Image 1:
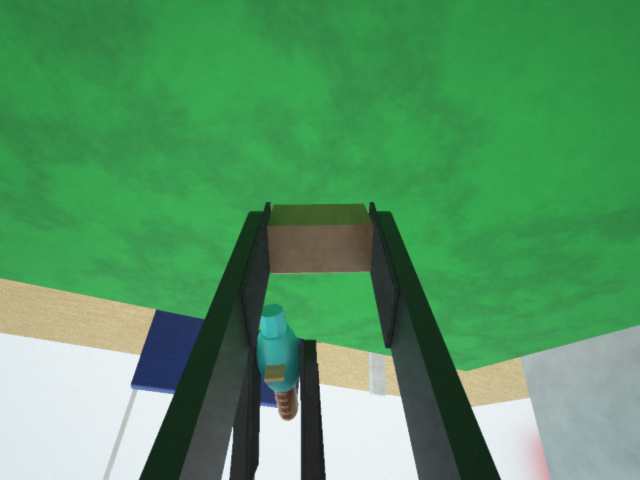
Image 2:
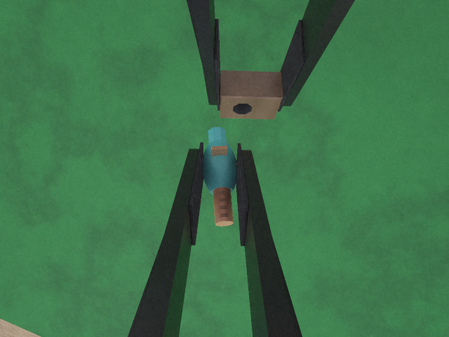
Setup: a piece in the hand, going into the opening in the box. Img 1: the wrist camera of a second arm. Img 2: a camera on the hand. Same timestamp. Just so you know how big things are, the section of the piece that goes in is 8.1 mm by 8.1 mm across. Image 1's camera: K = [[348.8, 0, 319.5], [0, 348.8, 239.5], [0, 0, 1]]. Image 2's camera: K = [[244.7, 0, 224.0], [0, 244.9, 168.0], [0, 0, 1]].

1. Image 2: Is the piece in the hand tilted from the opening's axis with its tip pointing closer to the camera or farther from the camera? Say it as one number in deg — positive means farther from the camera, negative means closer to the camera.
3
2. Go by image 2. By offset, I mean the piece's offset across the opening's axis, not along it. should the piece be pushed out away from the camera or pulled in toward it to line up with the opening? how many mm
pushed out away from the camera, 5 mm
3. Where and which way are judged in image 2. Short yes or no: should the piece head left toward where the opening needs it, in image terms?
No
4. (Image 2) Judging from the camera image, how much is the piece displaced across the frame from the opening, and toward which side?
13 mm toward the left
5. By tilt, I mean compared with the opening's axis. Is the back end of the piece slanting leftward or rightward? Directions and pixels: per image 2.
It slants rightward.
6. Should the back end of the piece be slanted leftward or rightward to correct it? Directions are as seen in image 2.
It should be slanted leftward.
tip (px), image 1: (271, 310)
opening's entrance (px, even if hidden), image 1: (308, 260)
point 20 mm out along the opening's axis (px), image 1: (309, 310)
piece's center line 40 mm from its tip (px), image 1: (287, 401)
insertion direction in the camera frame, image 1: [0.00, -0.91, -0.40]
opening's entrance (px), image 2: (242, 109)
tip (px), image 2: (216, 131)
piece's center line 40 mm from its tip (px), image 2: (223, 215)
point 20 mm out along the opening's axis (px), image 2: (242, 144)
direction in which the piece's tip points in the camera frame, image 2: [-0.09, -0.92, 0.39]
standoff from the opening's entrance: 16 mm
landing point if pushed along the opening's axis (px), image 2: (217, 102)
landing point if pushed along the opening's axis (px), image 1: (267, 267)
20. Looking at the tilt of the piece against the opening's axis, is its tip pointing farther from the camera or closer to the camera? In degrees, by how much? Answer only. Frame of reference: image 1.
farther, 3°
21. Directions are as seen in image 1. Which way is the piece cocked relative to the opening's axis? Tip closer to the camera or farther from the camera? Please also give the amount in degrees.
farther, 3°
